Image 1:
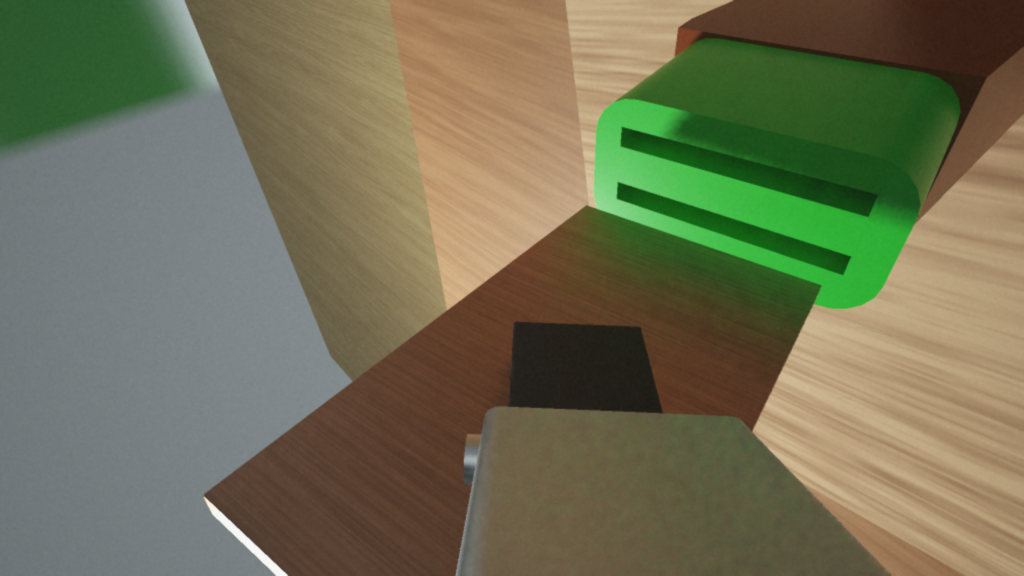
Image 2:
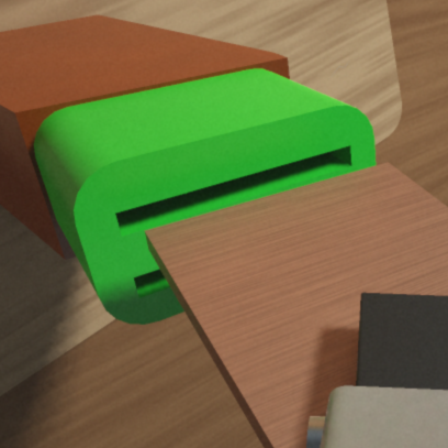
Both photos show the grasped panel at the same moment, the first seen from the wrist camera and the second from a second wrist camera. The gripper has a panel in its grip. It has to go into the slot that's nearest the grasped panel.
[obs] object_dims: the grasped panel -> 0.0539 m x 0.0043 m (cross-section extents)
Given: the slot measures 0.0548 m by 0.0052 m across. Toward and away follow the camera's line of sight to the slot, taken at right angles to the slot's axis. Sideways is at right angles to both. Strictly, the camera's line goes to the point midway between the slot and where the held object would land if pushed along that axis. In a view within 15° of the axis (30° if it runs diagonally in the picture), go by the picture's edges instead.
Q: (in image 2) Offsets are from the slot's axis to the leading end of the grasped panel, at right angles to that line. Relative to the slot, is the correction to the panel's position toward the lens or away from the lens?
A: Toward the lens
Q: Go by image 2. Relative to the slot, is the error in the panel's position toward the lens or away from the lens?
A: Away from the lens
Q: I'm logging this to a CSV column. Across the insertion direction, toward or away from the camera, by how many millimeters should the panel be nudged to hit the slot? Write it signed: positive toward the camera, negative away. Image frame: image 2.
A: 1.0
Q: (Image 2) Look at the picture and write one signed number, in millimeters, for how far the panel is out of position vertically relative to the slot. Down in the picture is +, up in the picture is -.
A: -1.7 mm
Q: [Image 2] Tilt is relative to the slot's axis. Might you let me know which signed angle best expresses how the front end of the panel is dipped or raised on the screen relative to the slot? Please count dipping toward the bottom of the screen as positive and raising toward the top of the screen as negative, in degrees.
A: -6°
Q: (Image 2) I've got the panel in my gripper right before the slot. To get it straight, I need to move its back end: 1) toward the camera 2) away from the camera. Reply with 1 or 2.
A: 1
